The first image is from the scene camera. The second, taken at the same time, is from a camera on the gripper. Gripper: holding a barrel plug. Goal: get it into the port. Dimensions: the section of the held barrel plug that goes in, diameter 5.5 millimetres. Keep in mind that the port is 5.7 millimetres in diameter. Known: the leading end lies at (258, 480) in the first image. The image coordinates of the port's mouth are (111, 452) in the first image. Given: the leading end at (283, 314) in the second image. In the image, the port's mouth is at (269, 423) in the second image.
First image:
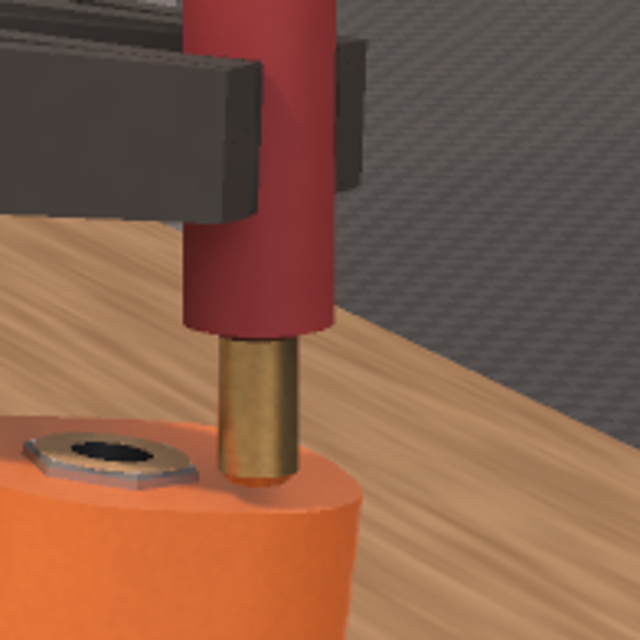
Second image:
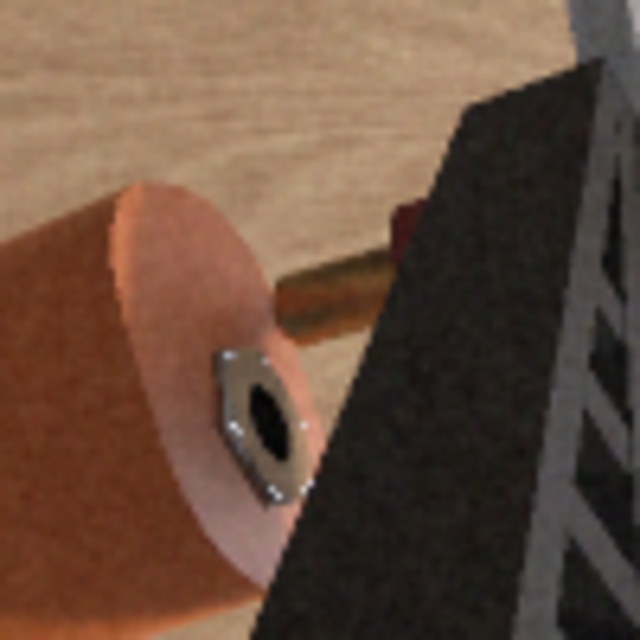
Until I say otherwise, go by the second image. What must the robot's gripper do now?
Tilt the barrel plug's back end 5.7° toward the top of the picture and 3.0° to the far side, pivoting on its leading end. Move the barrel plug 6.7 mm toward the bottom of the picture and 9.1 mm to the near side. Then guide it straight in.
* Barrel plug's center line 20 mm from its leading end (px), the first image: (258, 191)
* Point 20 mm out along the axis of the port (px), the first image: (144, 168)
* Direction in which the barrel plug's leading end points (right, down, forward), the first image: [0.00, 0.99, 0.10]
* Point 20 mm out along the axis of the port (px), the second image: (536, 320)
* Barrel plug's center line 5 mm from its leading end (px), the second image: (345, 296)
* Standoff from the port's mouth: 0.4 mm
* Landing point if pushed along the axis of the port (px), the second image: (279, 315)
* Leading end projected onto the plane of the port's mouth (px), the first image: (257, 485)
